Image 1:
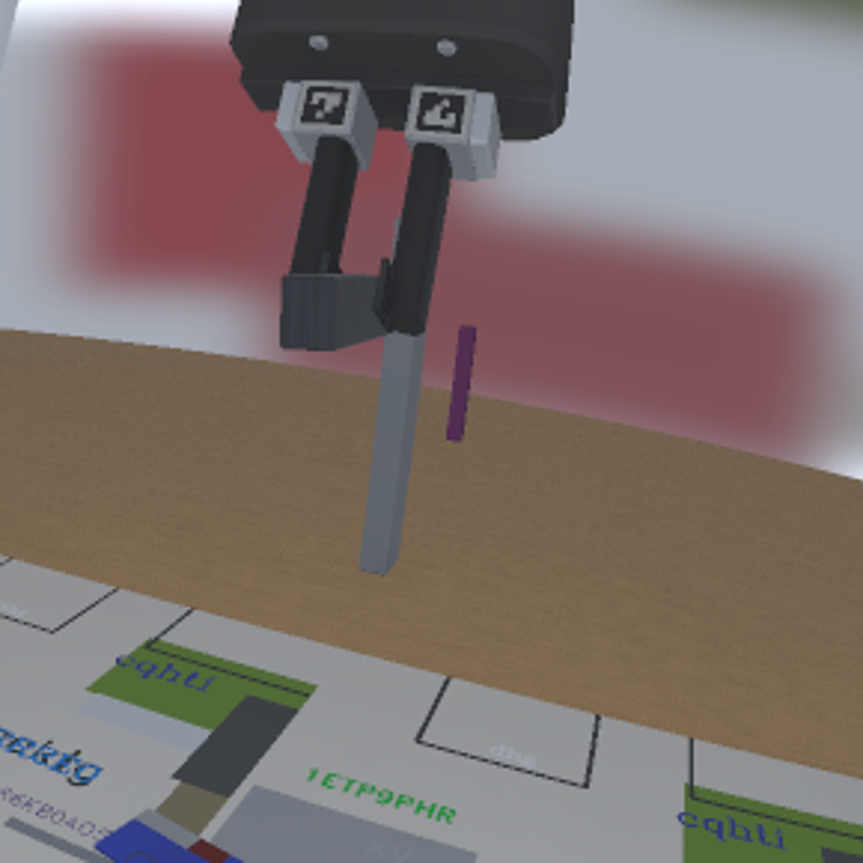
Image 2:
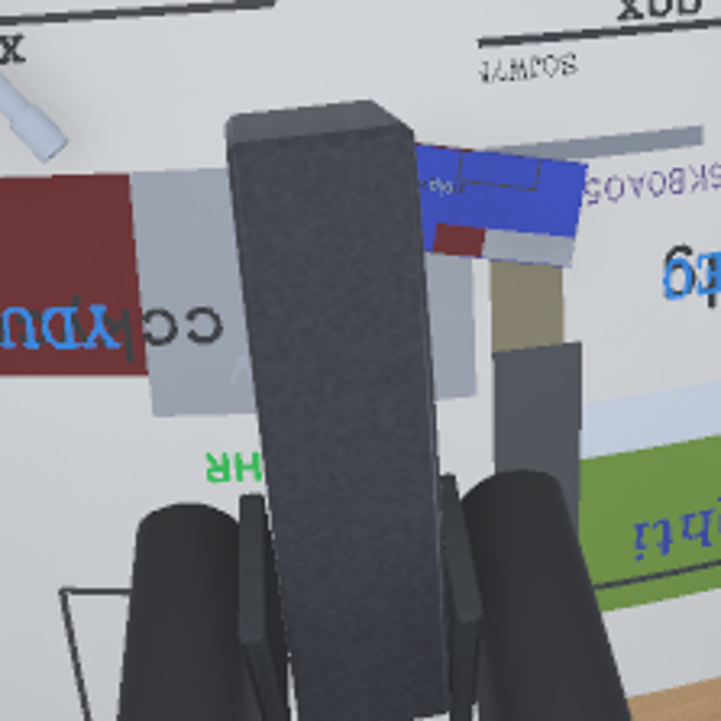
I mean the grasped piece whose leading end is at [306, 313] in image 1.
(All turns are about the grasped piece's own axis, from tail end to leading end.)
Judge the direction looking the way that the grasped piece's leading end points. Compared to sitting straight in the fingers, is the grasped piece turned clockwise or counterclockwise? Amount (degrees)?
4.5° clockwise
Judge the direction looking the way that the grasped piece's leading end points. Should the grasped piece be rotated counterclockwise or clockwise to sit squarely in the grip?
Counterclockwise
